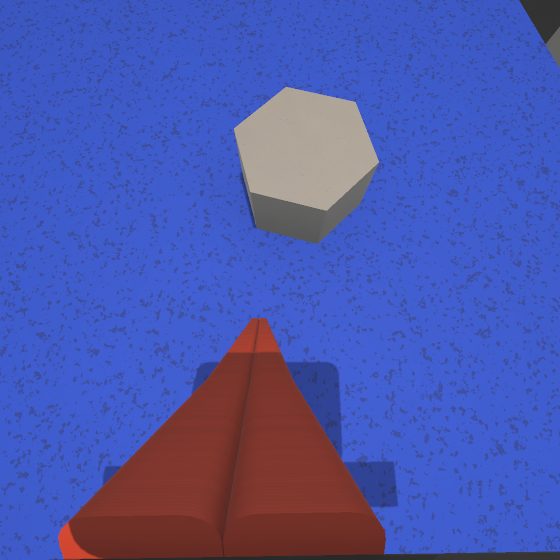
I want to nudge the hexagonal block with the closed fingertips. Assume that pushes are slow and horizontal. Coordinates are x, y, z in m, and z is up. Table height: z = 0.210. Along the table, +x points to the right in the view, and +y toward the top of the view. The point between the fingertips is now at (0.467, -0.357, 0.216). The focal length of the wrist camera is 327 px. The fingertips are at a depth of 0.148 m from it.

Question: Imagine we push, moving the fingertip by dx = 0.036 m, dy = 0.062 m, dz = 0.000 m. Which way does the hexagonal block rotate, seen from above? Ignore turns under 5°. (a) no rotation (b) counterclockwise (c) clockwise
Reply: b

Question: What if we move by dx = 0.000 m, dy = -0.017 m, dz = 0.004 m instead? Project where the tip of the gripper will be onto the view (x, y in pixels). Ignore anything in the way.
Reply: (258, 365)

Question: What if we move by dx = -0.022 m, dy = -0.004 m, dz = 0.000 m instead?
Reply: (211, 335)
